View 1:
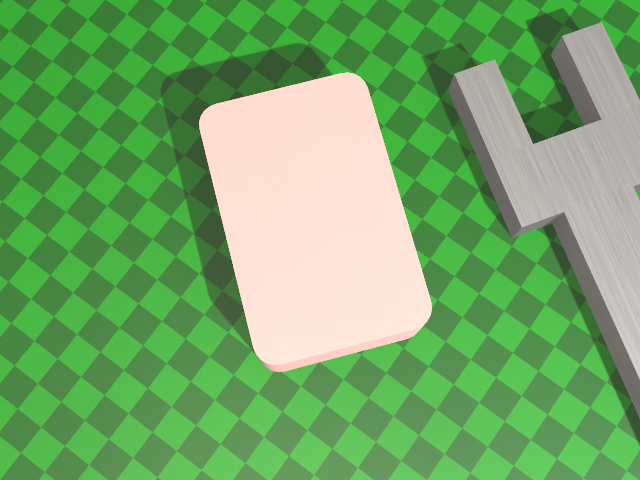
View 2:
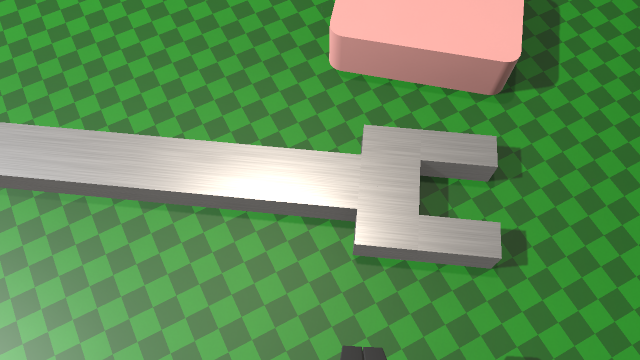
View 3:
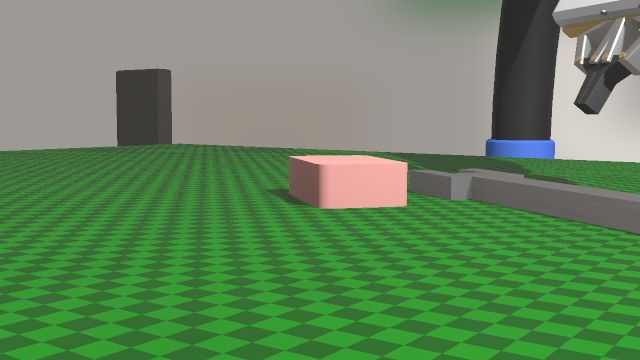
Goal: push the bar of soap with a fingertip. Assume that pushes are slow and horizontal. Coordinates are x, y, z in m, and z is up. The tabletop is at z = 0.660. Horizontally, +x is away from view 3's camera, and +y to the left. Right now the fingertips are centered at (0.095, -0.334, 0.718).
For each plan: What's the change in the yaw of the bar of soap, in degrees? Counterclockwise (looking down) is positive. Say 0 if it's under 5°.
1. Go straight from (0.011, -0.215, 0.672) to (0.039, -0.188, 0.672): 0
